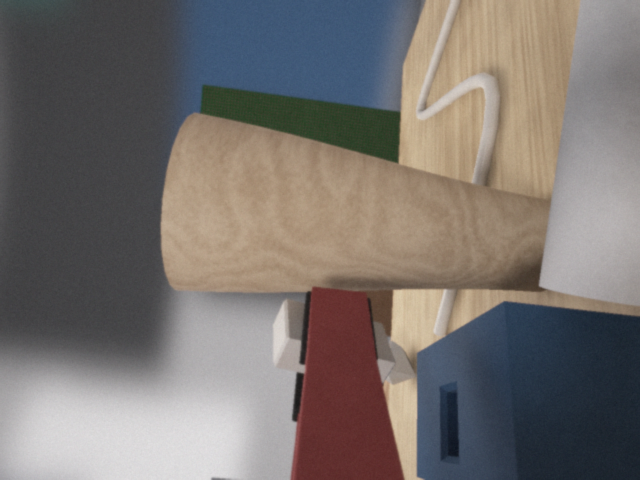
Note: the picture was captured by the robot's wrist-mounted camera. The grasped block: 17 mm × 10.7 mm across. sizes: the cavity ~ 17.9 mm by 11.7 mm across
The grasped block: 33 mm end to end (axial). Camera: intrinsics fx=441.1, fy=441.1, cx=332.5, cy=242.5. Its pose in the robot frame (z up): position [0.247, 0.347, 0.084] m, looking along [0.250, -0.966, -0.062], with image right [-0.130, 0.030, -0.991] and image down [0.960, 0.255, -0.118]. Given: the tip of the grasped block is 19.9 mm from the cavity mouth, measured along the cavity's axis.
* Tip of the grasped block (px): (382, 355)
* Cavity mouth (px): (448, 422)
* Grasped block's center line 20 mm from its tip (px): (321, 341)
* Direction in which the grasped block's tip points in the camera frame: [0.91, 0.28, 0.29]
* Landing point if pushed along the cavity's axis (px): (447, 362)

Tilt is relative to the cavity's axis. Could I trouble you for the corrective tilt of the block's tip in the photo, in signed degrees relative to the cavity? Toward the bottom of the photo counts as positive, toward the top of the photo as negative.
-6°

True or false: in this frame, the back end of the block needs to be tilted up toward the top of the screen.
False

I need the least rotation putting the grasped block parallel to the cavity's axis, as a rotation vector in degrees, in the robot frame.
[11, 13, 0]

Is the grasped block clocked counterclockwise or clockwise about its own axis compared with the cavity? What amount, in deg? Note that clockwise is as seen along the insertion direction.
39° counterclockwise

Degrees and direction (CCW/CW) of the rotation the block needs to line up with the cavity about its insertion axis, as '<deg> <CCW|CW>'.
39 CW

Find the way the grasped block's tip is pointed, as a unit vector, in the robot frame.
[0.23, -0.18, -0.96]

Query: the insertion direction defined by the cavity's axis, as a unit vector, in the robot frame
[0.00, 0.00, -1.00]

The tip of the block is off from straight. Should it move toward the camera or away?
toward

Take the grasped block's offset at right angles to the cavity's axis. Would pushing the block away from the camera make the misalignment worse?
Yes

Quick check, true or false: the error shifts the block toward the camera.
False

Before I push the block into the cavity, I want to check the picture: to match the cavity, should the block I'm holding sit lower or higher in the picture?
lower

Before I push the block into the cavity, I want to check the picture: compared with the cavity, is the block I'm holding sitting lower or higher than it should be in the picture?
higher

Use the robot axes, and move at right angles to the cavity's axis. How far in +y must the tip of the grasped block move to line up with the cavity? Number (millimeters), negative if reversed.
11

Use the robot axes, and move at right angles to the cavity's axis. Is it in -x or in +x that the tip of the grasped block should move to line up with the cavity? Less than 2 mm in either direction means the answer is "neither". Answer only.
+x
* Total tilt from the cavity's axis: 17°
